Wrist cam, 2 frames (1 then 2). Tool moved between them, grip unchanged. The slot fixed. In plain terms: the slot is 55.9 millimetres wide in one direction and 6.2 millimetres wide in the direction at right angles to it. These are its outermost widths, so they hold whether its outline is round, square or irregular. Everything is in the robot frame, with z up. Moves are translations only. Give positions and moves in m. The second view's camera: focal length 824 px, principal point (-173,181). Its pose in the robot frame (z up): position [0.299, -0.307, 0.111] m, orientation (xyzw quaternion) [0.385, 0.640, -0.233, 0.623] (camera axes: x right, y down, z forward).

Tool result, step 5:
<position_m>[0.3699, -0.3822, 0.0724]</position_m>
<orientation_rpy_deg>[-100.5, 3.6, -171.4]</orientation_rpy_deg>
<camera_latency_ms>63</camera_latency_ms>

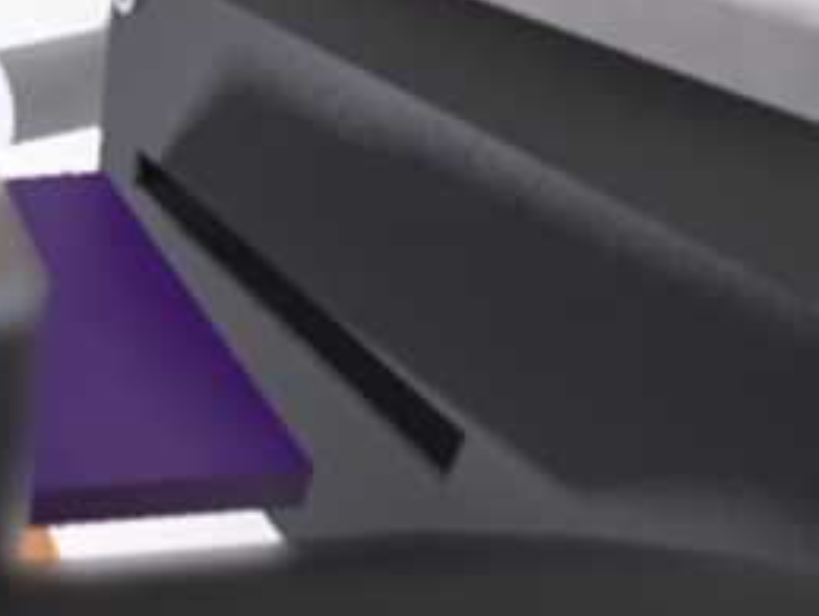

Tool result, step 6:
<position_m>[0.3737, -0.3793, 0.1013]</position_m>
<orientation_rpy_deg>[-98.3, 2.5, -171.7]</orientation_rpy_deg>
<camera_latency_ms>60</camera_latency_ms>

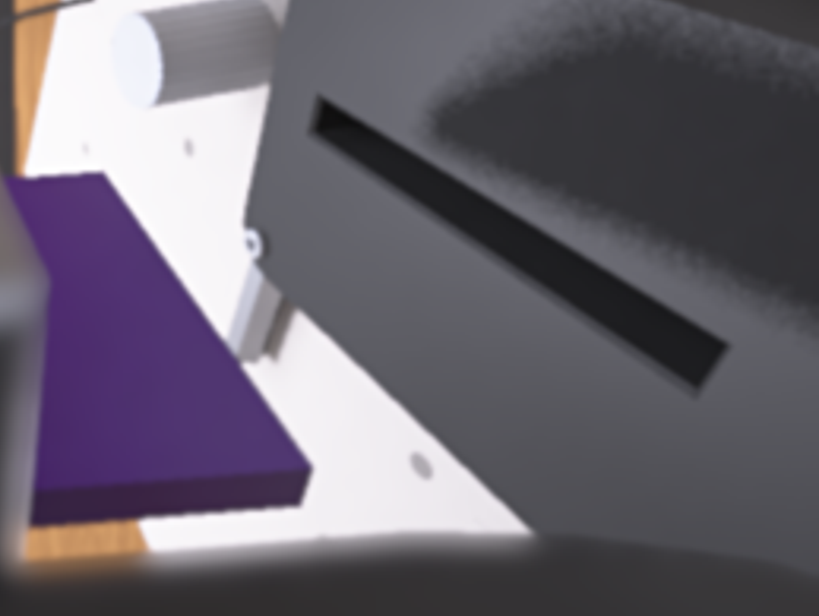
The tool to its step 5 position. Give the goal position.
[0.3699, -0.3822, 0.0724]

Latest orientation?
[-98.3, 2.5, -171.7]
